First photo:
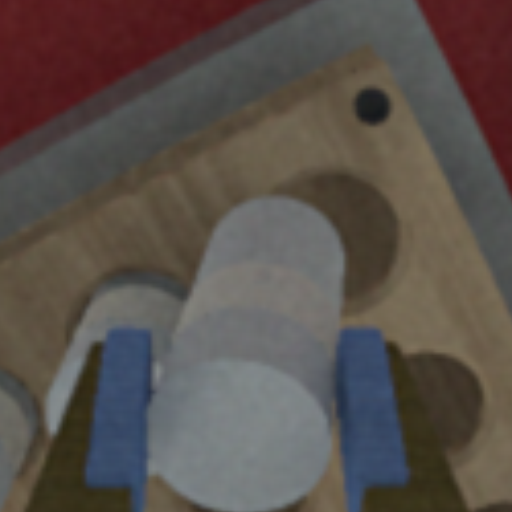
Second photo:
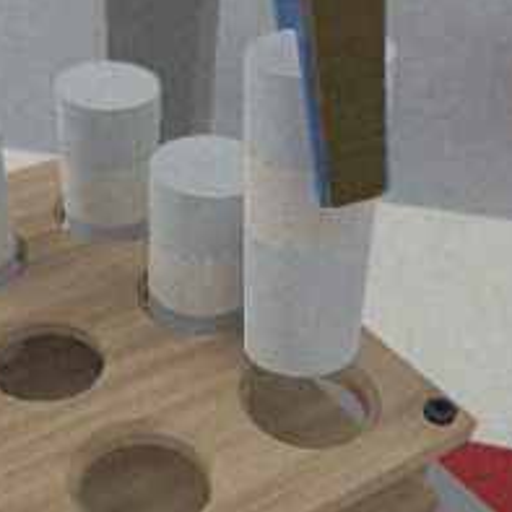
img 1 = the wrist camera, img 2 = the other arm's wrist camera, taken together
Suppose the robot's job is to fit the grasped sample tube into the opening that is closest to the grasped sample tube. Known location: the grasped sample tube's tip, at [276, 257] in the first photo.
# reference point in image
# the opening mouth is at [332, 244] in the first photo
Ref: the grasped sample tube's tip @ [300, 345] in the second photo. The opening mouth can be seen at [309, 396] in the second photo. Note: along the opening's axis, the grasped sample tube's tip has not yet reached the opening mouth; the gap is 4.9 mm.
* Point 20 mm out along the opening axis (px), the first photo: [339, 283]
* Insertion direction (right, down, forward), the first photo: [0.04, -0.38, 0.92]
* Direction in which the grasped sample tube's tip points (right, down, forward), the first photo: [0.13, -0.46, 0.88]
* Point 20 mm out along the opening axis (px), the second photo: [327, 317]
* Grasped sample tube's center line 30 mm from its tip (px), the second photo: [309, 206]
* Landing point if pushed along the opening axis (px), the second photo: [296, 363]
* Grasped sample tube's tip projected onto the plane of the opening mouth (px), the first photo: [276, 248]
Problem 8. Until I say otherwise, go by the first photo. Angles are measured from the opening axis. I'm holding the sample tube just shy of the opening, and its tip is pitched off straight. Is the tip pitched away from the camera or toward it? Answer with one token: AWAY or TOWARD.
TOWARD
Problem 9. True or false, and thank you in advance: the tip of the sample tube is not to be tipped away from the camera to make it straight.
False
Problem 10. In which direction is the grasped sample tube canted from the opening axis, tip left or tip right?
Right
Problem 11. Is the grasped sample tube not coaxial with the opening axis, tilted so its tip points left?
No
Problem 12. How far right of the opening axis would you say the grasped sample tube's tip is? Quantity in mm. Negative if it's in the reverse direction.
-10
